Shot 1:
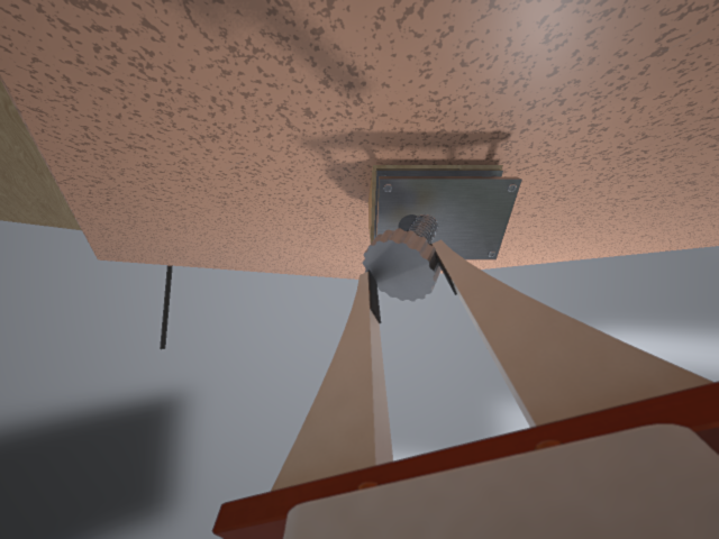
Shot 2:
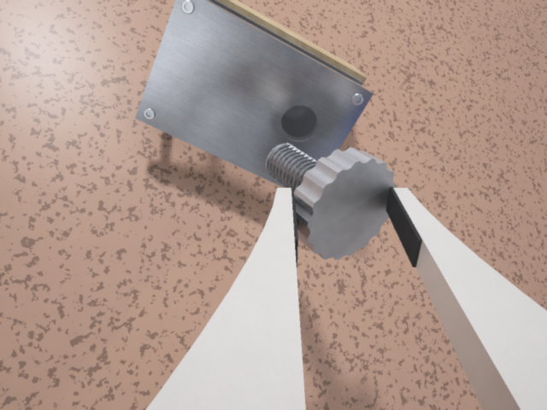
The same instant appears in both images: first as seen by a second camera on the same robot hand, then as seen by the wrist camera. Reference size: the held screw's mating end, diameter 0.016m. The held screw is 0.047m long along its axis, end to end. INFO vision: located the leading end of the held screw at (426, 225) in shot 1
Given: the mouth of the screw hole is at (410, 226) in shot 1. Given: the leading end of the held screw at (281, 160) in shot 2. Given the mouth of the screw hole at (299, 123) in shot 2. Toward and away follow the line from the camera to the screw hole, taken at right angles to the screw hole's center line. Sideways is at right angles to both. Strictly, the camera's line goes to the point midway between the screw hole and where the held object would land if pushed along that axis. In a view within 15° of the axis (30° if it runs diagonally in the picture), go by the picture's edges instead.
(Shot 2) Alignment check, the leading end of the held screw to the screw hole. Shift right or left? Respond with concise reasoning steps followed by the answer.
Tip at (281, 160), screw hole at (299, 123)
Gap along the axis ≈ 25.4 mm
Pushed straight in, it lands at (280, 140)
Its miss has a component of 20.1 px left
Scale that way ≈ 2.1 px/mm
Offset = 20.1 / 2.1 = 9.6 mm
Answer: Right
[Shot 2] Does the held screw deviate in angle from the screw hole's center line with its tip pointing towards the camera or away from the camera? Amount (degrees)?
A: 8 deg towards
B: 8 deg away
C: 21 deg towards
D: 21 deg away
A
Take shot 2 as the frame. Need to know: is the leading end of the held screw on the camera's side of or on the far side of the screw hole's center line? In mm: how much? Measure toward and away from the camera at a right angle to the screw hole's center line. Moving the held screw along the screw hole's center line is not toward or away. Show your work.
Shot 2: tip at (281, 160), screw hole at (299, 123)
Shot 1: tip at (426, 225), screw hole at (410, 226)
Let g be the gap along the axis, d the offset away from shot 2's camera, and s the offset to the right in shot 2
s ≈ -9.6 mm
In shot 2 it looks 13.4 mm out along the axis: 0.28 g + 0.96 d + 0.09 s = 13.4
In shot 1 it looks 3.6 mm out along the axis: 0.43 g - 0.9 d + 0.07 s = 3.6
Solving: g = 25.5 mm, d = 7.4 mm
Answer: Far side, 7.4 mm
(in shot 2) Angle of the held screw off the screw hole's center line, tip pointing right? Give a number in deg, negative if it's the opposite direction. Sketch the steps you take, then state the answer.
Tip at (281, 160)
30 mm back along its center line: (323, 190)
If it were straight, that would be at (281, 191)
The difference has a component of 41.9 px right
At about 2.77 px/mm, that's 41.9 / 2.77 = 15.1 mm
Its rear end leans asin(15.1 / 30) = 30° that way, so its tip points left
Answer: -30
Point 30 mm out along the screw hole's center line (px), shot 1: (419, 245)
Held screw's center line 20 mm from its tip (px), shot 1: (415, 243)
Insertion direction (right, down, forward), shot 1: [-0.02, -0.53, 0.85]
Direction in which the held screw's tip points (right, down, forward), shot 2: [-0.51, -0.46, 0.73]
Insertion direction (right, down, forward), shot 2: [0.00, -0.47, 0.88]
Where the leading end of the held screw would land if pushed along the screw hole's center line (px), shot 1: (417, 211)
